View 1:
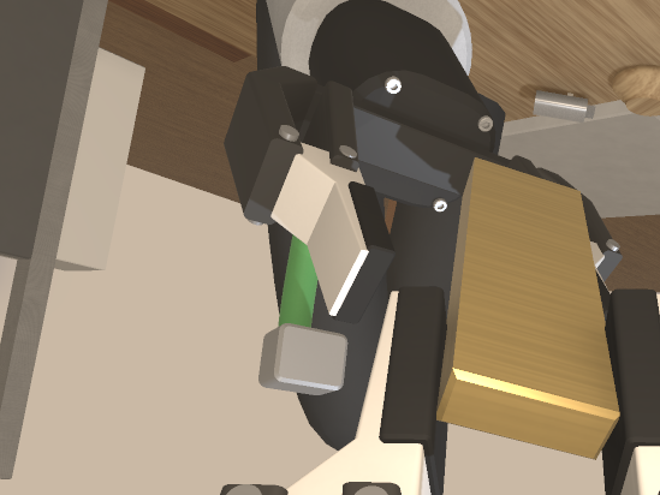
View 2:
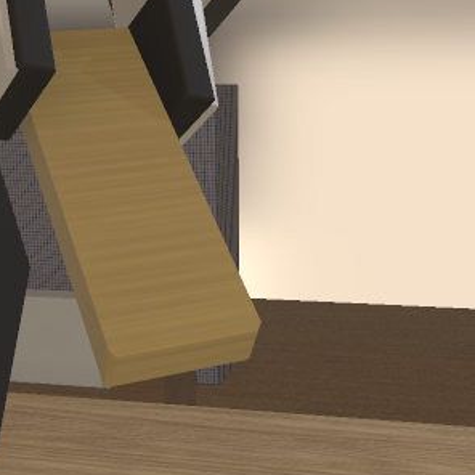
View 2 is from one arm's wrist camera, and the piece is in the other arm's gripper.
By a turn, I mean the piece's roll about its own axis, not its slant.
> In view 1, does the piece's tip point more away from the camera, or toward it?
Away

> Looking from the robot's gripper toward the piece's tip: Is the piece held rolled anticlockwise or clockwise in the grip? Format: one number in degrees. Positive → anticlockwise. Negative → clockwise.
-18
